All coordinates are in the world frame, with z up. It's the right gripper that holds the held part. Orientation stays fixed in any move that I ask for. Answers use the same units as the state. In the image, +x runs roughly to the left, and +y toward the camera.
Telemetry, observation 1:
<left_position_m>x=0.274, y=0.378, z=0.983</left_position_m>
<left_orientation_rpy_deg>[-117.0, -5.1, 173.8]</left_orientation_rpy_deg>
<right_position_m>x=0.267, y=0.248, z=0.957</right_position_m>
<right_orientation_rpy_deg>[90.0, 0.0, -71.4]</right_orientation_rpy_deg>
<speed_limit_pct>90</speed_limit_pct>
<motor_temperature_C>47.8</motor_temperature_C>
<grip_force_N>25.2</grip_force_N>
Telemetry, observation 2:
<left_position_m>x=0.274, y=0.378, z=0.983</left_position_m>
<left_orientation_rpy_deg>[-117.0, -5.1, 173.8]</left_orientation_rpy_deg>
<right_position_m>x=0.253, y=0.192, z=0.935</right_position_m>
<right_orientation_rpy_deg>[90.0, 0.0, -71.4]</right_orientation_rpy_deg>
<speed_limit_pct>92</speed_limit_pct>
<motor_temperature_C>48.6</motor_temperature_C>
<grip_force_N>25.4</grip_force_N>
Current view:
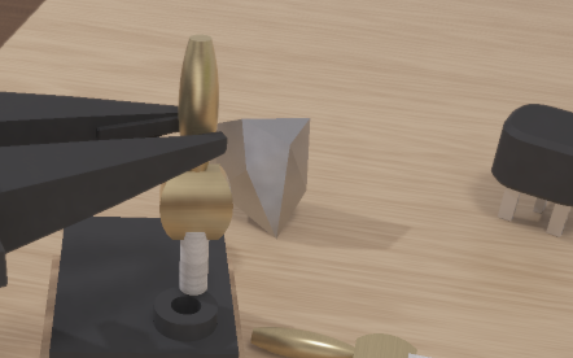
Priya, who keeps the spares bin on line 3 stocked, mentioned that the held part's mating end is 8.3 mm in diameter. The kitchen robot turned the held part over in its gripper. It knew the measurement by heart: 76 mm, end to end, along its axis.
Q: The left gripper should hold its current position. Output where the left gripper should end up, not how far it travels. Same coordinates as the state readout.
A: x=0.274, y=0.378, z=0.983
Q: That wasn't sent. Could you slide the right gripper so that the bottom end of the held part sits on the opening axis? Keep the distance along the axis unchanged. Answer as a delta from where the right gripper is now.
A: x=0.003, y=0.008, z=0.000
